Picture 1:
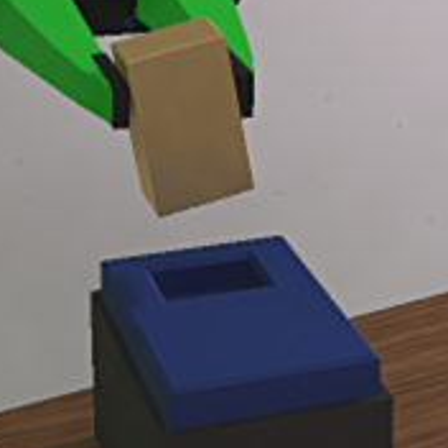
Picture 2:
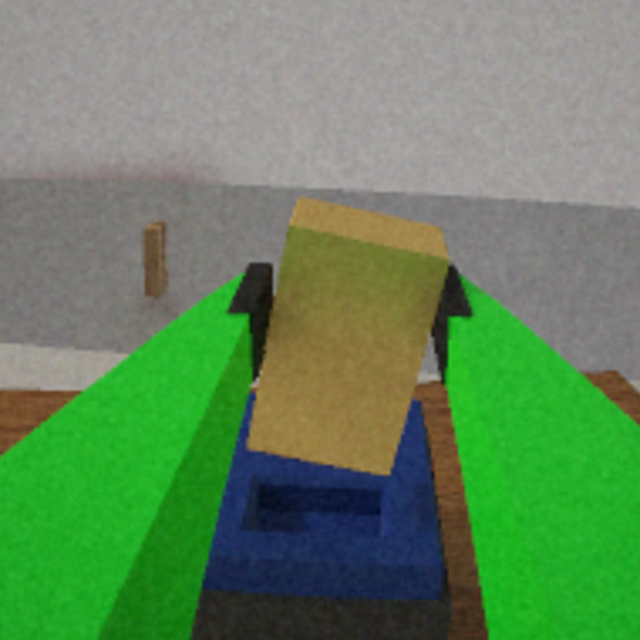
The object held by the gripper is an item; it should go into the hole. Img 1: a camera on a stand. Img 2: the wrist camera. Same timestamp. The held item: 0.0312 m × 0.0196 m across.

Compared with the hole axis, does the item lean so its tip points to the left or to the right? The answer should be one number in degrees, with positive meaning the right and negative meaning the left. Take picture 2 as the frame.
-10

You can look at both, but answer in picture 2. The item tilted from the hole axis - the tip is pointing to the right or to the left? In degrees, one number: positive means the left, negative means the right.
+10

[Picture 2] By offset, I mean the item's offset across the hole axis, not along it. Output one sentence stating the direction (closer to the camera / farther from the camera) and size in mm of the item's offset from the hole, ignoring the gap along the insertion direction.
The item is 9 mm closer to the camera.

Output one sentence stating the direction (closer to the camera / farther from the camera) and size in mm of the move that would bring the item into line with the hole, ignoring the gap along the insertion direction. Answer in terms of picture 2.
Move it 9 mm farther from the camera.
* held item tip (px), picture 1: [198, 192]
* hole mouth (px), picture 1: [208, 275]
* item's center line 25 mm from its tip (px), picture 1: [183, 119]
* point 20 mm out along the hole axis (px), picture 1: [207, 216]
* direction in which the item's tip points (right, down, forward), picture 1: [0.19, 0.94, 0.29]
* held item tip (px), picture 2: [320, 441]
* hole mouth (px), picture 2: [318, 504]
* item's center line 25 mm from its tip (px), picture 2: [342, 343]
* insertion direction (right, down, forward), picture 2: [-0.05, 0.95, 0.32]
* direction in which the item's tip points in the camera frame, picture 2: [-0.22, 0.92, 0.33]
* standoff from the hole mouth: 24 mm
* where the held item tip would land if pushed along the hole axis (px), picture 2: [318, 525]
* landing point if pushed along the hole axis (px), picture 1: [199, 263]
